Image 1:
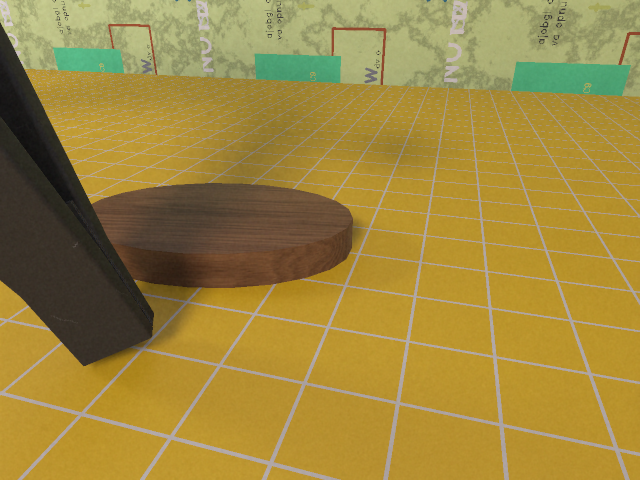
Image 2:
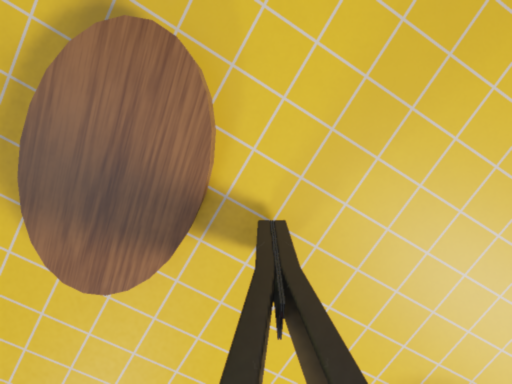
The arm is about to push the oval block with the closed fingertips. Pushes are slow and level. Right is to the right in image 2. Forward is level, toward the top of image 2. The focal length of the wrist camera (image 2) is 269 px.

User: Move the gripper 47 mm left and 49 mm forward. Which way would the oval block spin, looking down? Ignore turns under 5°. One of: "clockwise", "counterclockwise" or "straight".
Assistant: counterclockwise

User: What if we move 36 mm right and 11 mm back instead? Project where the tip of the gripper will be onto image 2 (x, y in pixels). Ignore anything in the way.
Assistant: [346, 257]

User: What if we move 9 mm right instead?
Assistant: [290, 237]

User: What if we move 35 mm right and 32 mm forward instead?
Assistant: [352, 168]

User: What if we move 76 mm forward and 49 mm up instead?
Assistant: [294, 5]
